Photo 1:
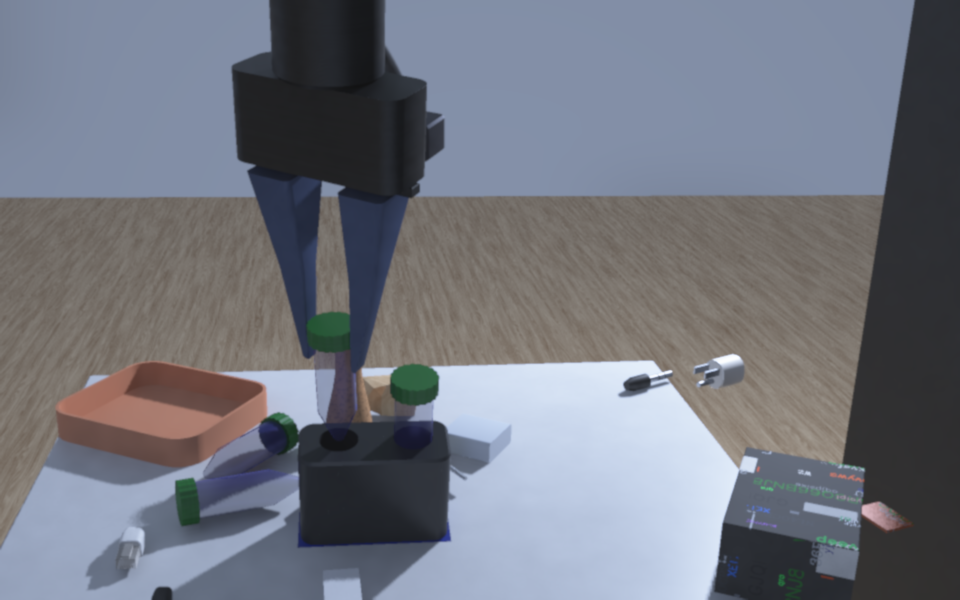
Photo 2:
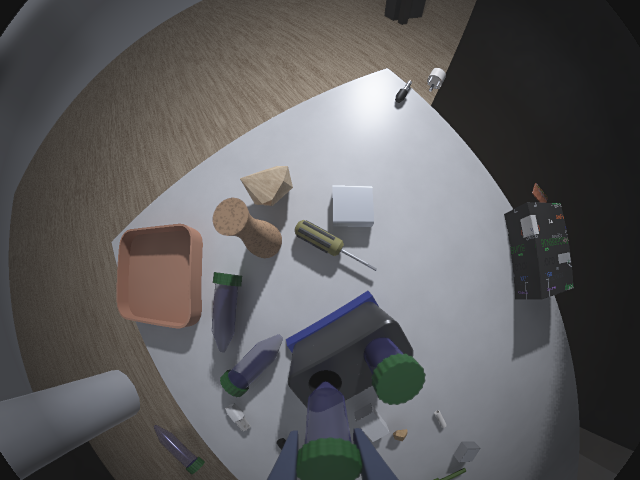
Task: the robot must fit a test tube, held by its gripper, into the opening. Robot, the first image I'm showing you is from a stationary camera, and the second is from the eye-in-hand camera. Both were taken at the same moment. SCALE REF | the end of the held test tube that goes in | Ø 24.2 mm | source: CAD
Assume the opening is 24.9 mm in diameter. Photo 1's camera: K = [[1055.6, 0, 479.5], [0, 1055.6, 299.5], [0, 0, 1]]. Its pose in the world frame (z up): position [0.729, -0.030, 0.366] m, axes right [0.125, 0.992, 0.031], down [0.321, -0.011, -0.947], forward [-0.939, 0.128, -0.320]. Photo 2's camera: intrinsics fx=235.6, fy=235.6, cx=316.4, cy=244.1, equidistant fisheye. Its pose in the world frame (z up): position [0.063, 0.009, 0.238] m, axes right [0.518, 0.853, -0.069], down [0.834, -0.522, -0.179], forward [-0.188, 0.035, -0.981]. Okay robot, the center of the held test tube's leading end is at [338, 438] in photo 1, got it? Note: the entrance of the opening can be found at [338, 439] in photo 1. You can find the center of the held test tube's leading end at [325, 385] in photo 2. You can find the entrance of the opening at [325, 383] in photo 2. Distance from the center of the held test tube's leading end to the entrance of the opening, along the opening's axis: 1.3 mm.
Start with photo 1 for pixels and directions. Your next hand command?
It's lined up and straight, so guide it straight in.
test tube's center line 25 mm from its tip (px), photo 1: [337, 404]
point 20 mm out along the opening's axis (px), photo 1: [338, 413]
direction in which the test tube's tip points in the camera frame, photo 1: [-0.02, 0.88, 0.48]
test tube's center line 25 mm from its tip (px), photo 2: [326, 404]
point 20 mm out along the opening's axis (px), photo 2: [327, 399]
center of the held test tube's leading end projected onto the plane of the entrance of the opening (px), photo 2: [325, 384]
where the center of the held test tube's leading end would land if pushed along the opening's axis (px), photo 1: [338, 439]
